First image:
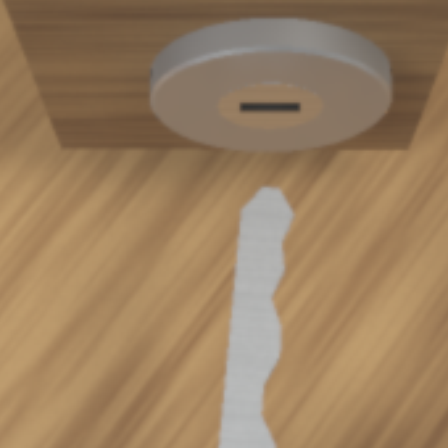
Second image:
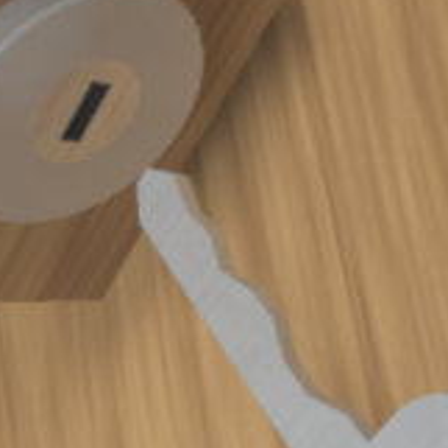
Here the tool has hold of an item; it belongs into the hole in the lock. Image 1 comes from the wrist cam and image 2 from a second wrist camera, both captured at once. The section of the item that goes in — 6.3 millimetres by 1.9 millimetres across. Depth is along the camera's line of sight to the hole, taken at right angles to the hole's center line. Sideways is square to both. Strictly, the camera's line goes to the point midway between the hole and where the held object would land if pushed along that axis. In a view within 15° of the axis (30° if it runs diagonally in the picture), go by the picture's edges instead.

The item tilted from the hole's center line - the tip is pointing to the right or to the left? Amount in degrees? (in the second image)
right, 4 deg

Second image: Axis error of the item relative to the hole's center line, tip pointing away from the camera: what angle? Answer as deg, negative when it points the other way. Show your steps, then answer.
If it were straight, the item would be seen about 54° from end-on
It's seen about 57° from end-on
Its rear end leans 57 - 54 = 3° further from the camera, so its tip points nearer to the camera
Answer: -3

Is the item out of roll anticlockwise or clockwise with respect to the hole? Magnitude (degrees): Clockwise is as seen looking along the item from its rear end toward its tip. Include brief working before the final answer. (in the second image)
Across its tip, its midline runs from (144, 183) to (154, 169)
Matched to the hole, that would run from (144, 183) to (154, 169)
So it's rolled about 0°
Answer: 0 deg

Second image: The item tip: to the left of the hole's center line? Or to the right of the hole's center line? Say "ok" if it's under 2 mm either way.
ok

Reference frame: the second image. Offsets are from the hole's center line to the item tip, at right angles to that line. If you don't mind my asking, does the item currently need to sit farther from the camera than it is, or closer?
closer
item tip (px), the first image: (270, 190)
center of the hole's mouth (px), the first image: (270, 106)
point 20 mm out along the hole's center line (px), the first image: (271, 271)
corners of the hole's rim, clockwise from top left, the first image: (240, 101), (301, 102), (299, 111), (240, 111)
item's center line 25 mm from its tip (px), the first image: (252, 405)
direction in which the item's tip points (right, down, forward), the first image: [0.09, -0.95, 0.28]
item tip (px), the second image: (149, 176)
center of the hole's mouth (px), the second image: (85, 112)
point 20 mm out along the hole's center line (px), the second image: (198, 249)
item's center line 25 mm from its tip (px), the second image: (300, 393)
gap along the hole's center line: 9.9 mm
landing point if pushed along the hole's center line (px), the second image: (96, 113)
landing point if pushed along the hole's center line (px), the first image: (270, 111)

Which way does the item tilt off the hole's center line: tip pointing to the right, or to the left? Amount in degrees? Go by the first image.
right, 5 deg
